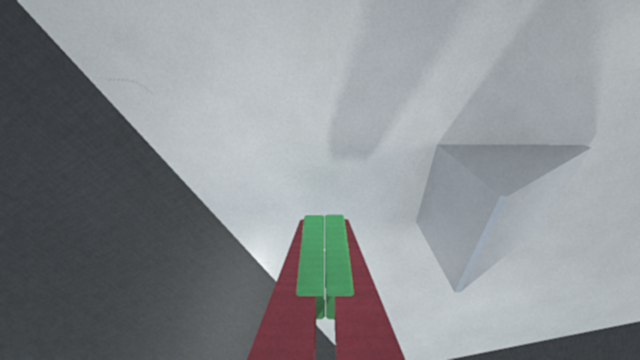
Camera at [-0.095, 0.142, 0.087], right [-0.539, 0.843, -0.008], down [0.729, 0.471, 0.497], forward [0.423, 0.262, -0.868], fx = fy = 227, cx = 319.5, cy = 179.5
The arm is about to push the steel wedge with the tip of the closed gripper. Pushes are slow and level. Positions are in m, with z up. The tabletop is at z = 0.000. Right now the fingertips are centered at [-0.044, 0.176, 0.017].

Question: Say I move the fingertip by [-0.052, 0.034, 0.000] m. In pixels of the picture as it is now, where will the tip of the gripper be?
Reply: [488, 171]

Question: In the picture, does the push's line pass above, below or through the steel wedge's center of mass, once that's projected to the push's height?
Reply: Above it

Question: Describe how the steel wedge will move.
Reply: It slides, and turns clockwise by about 30° (seen from above).
